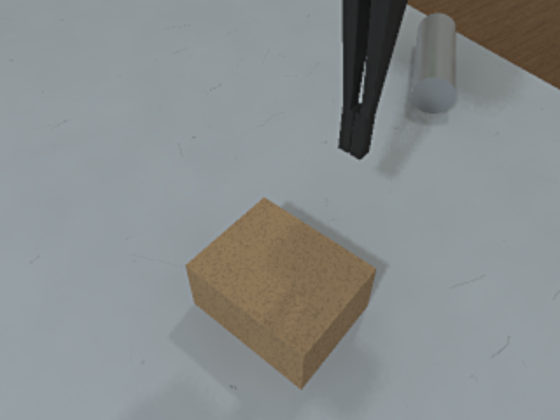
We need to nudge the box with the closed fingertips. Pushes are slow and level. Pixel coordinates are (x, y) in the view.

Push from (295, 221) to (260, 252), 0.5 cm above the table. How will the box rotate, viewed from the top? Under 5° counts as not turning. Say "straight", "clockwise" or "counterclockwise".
counterclockwise
